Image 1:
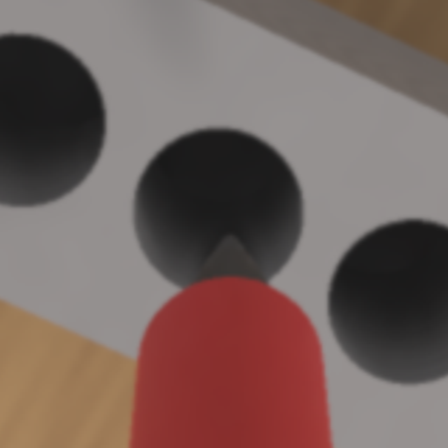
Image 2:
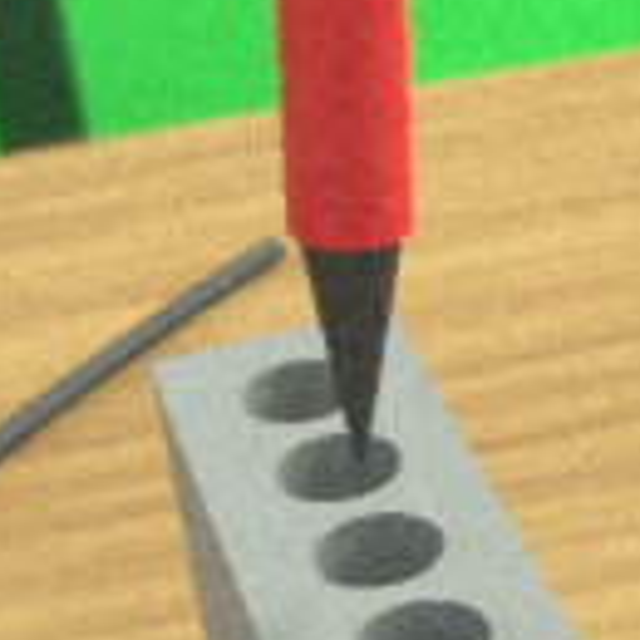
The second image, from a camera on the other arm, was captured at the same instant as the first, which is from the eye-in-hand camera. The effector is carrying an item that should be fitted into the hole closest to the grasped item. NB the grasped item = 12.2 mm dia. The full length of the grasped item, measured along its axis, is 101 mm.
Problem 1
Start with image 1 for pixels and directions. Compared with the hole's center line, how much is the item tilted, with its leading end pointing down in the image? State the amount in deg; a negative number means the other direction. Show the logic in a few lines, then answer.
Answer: Leading end at (230, 243)
30 mm back along its center line: (230, 394)
If it were straight, that would be at (230, 338)
The difference has a component of 57.6 px down in the image
At about 15.33 px/mm, that's 57.6 / 15.33 = 3.8 mm
Its tail end leans asin(3.8 / 30) = 7° that way, so its leading end points up in the image
Final answer: -7
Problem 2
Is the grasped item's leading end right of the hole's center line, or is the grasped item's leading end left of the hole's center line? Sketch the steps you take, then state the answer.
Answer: Leading end at (230, 243), hole at (218, 213)
Gap along the axis ≈ 10.6 mm
Pushed straight in, it lands at (230, 217)
Its miss has a component of 11.6 px right
Scale that way ≈ 12.5 px/mm
Offset = 11.6 / 12.5 = 0.9 mm
Final answer: right
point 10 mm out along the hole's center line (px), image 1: (217, 237)
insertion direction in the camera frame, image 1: [-0.01, -0.31, 0.95]
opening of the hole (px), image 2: (378, 549)
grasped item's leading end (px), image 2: (360, 457)
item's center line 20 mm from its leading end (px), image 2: (352, 274)
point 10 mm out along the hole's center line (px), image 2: (364, 467)
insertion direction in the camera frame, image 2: [0.08, 0.82, 0.57]
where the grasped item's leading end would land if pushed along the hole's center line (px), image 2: (374, 545)
